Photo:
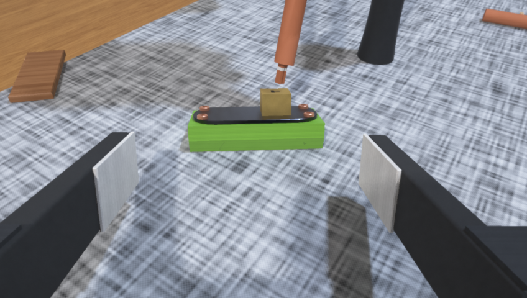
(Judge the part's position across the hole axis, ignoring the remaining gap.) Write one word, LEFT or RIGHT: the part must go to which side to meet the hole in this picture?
LEFT
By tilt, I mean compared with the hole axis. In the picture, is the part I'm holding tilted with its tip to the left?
Yes
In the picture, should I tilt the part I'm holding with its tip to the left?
No
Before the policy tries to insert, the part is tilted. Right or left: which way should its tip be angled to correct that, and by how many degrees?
Right, 10 degrees
